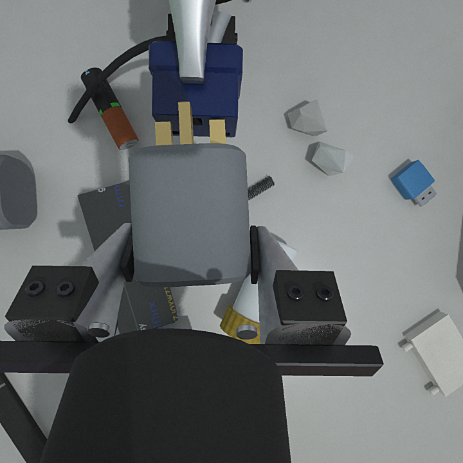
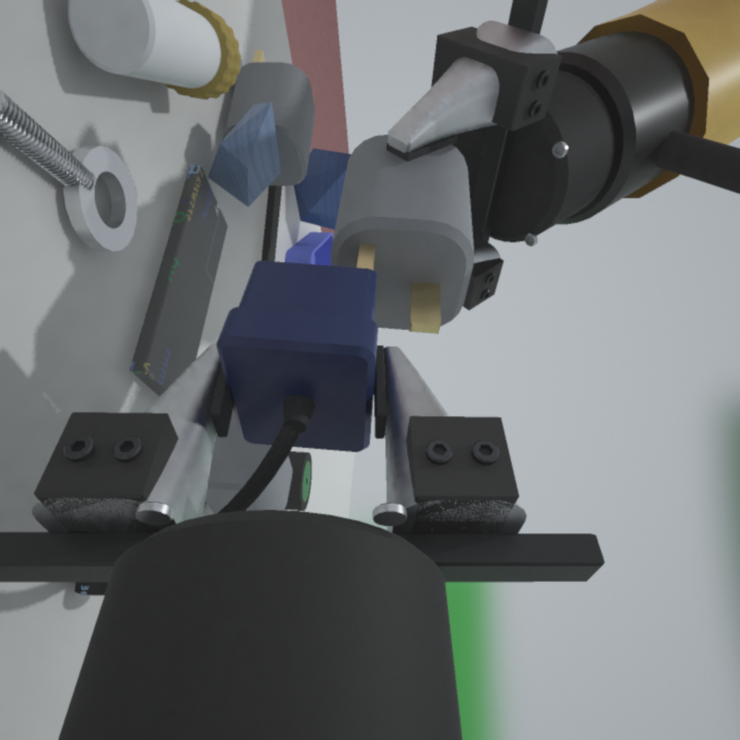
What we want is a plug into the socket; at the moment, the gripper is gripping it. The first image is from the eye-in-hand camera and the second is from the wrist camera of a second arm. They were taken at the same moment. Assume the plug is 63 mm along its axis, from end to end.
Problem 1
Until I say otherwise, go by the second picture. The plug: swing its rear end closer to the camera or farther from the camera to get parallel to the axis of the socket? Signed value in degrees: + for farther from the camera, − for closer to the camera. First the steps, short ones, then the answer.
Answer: Tip at (396, 326)
50 mm back along its center line: (403, 215)
If it were straight, that would be at (402, 224)
The difference has a component of 9.5 px closer to the camera
At about 2.7 px/mm, that's 9.5 / 2.7 = 3.5 mm
Its rear end leans asin(3.5 / 50) = 4° that way, so its tip points farther from the camera
So: 4
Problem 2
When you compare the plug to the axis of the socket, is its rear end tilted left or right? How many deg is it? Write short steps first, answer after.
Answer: Tip at (396, 326)
50 mm back along its center line: (403, 215)
If it were straight, that would be at (402, 224)
The difference has a component of 0.8 px left
At about 3.02 px/mm, that's 0.8 / 3.02 = 0.3 mm
Its rear end leans asin(0.3 / 50) = 0° that way
So: 0°
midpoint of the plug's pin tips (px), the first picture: (187, 112)
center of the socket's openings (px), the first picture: (197, 127)
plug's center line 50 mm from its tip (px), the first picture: (194, 243)
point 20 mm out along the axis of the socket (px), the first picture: (196, 172)
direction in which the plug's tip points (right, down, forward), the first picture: [-0.05, -1.00, -0.02]
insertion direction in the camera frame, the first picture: [0.02, -1.00, -0.02]
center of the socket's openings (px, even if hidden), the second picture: (318, 318)
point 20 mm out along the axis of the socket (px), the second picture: (327, 271)
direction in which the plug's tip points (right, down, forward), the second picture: [-0.08, 0.79, -0.61]
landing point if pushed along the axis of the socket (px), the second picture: (396, 329)
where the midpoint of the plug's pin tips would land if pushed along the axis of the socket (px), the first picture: (187, 110)
